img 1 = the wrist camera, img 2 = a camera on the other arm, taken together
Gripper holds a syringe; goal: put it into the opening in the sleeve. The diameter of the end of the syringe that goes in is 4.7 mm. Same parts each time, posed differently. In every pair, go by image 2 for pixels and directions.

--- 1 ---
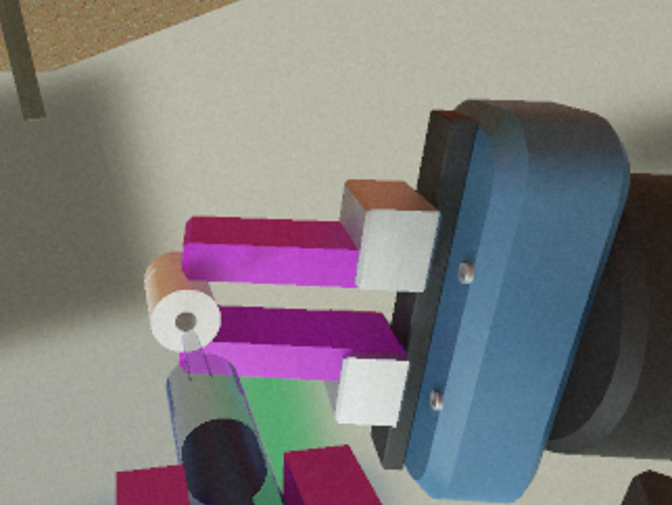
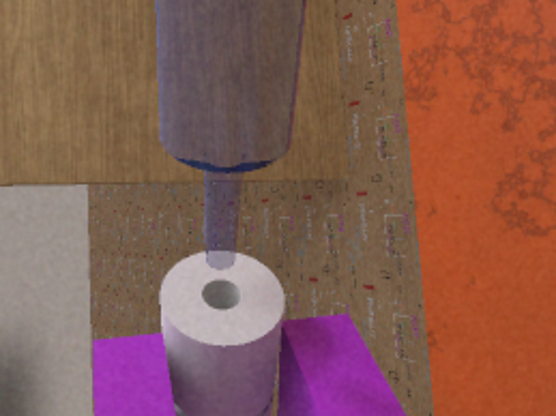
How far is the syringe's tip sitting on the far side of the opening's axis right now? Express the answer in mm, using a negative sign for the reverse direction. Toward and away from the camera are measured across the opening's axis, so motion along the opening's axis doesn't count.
-0.1
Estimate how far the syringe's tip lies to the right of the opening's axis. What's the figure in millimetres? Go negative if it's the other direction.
-0.3
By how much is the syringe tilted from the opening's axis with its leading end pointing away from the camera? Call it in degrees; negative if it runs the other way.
0
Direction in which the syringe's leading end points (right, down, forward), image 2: [0.04, 0.83, 0.55]

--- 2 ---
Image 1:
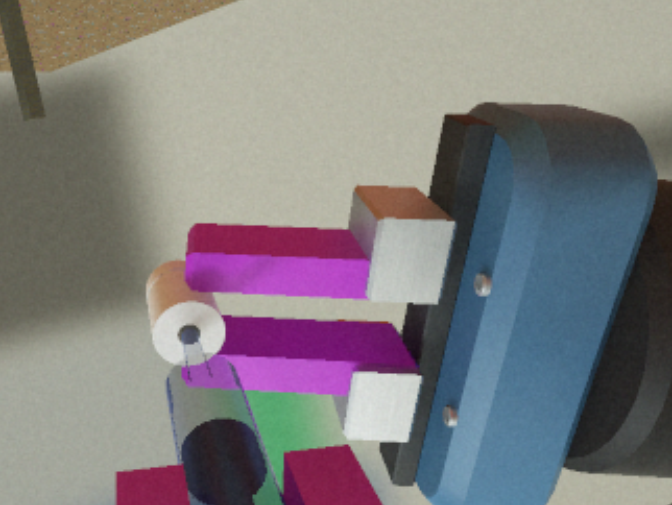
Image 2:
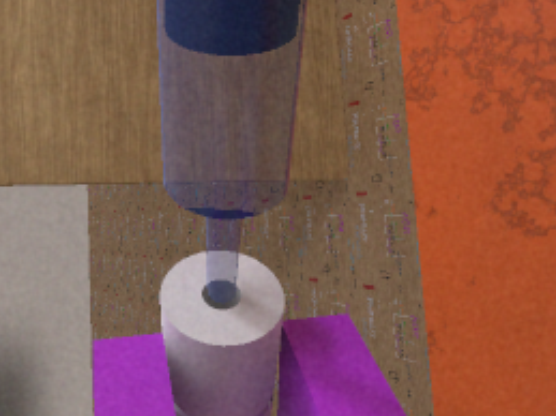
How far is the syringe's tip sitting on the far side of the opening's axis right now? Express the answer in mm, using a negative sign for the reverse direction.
0.0
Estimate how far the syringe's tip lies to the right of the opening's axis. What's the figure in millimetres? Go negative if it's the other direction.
0.0
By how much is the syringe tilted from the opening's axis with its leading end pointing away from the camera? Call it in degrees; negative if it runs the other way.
0
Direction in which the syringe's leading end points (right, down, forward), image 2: [0.05, 0.83, 0.56]

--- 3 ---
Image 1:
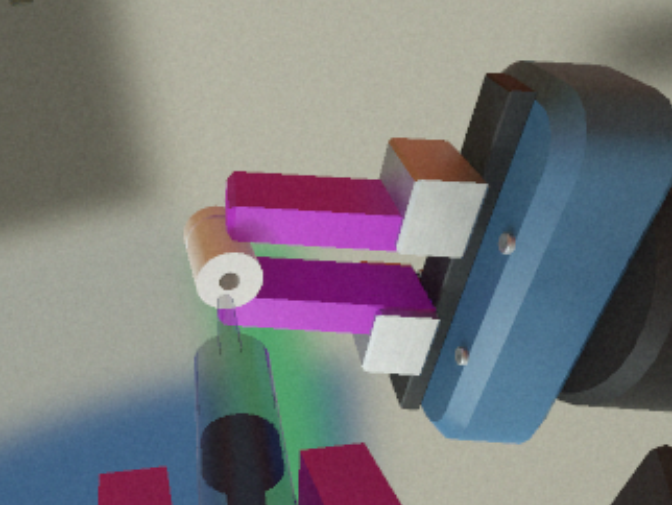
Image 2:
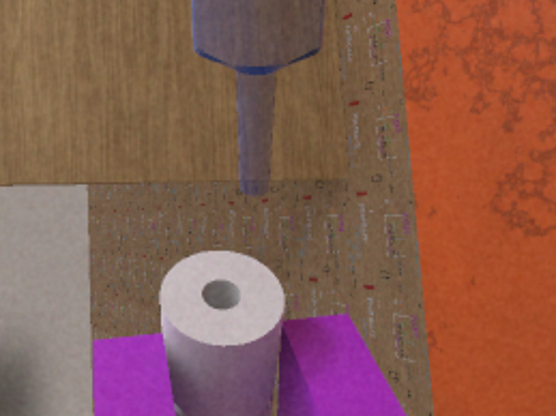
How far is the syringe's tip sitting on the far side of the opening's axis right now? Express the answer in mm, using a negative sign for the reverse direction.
5.4
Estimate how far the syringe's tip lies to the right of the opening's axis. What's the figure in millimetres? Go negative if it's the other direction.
3.7
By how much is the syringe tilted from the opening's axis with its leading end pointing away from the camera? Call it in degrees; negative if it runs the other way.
-7
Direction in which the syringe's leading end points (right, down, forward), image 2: [0.07, 0.89, 0.45]
